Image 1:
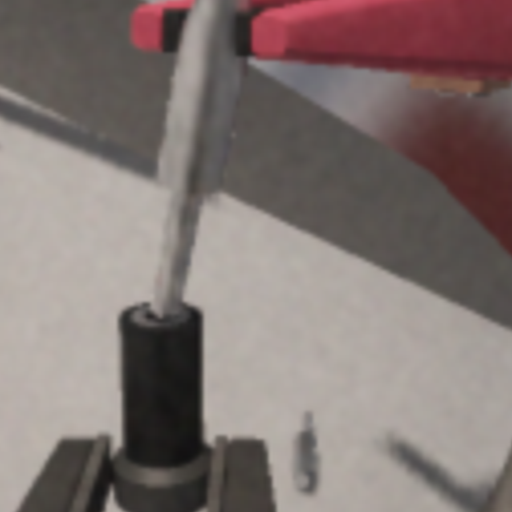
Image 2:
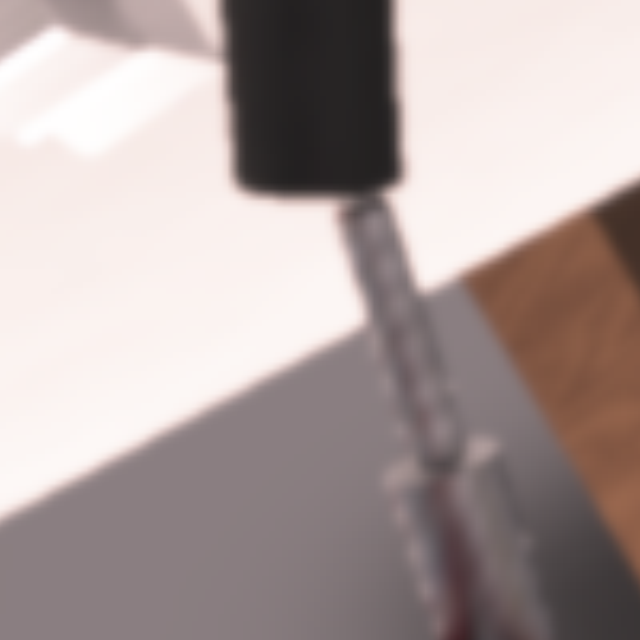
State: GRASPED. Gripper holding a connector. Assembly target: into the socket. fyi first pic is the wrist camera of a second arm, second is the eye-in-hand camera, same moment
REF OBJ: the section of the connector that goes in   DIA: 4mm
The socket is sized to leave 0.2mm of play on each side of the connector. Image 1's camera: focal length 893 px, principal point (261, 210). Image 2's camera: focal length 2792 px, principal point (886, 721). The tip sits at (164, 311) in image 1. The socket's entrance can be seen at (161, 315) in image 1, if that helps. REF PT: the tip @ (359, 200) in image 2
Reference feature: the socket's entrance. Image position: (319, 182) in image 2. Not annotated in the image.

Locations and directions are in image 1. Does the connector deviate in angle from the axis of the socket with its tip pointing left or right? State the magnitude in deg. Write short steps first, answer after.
Tip at (164, 311)
30 mm back along its center line: (207, 84)
If it were straight, that would be at (159, 72)
The difference has a component of 46.8 px right
At about 8.76 px/mm, that's 46.8 / 8.76 = 5.3 mm
Its tail end leans asin(5.3 / 30) = 10° that way, so its tip points left
Answer: left, 10 degrees
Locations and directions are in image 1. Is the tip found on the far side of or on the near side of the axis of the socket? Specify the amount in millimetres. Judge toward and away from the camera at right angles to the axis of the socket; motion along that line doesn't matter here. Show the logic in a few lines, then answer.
Image 1: tip at (164, 311), socket at (161, 315)
Image 2: tip at (359, 200), socket at (319, 182)
Let g be the gap along the axis, d the offset away from image 1's camera, and s the offset to the right in image 1
s ≈ 0.5 mm
In image 1 it looks 0.4 mm out along the axis: 0.93 g + 0.36 d = 0.4
In image 2 it looks 2.4 mm across the axis (right is positive): -0.8 d + 0.61 s = 2.4
Solving: g = 1.4 mm, d = -2.6 mm
Answer: near side, 2.6 mm
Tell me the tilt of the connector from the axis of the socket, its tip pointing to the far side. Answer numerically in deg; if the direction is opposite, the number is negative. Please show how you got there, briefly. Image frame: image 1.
If it were straight, the connector would be seen about 69° from end-on
It's seen about 60° from end-on
Its tail end leans 69 - 60 = 9° to the near side, so its tip points to the far side
Answer: 9
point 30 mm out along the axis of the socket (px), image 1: (155, 82)
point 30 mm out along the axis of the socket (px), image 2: (350, 624)
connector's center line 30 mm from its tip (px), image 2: (493, 624)
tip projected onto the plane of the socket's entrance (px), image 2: (358, 177)
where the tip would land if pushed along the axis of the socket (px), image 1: (164, 323)
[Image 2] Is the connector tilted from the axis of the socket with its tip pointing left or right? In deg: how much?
left, 14 degrees
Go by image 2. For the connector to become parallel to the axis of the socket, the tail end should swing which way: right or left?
left
